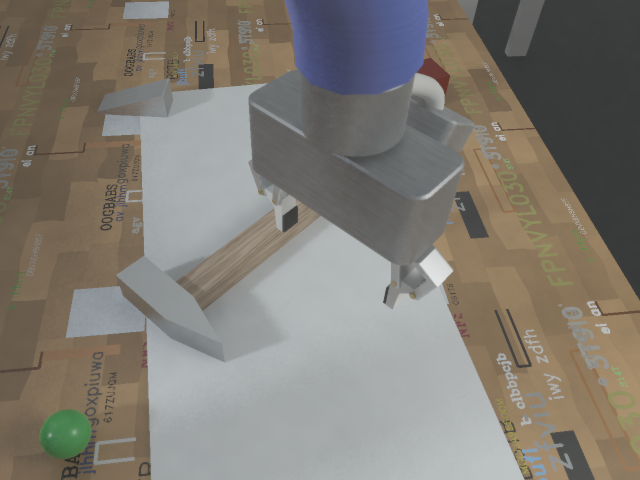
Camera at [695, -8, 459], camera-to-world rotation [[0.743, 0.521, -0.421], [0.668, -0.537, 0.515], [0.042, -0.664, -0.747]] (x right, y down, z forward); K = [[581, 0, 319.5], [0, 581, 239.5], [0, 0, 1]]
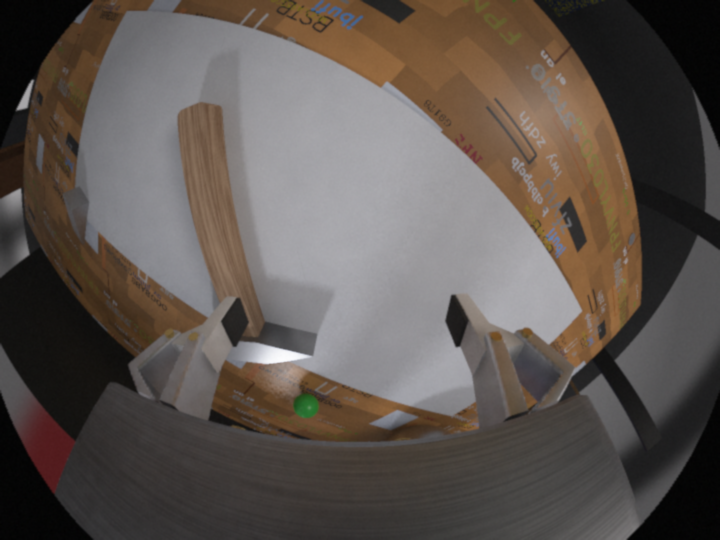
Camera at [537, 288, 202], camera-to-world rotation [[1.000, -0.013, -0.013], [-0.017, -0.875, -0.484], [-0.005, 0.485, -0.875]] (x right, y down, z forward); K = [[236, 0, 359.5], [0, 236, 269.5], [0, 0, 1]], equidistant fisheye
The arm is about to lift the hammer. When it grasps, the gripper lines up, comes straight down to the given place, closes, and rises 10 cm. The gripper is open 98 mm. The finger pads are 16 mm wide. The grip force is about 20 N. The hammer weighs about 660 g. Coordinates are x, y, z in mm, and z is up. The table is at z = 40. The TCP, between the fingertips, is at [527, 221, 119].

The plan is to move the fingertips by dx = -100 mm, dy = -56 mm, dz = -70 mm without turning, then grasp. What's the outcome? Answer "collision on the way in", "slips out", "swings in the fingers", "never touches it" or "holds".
holds

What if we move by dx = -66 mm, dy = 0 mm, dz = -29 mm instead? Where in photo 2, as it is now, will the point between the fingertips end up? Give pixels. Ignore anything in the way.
[239, 279]

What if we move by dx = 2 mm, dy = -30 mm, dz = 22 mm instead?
[348, 389]

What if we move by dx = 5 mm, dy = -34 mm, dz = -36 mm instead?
[356, 317]

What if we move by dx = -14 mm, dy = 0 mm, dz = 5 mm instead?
[310, 319]
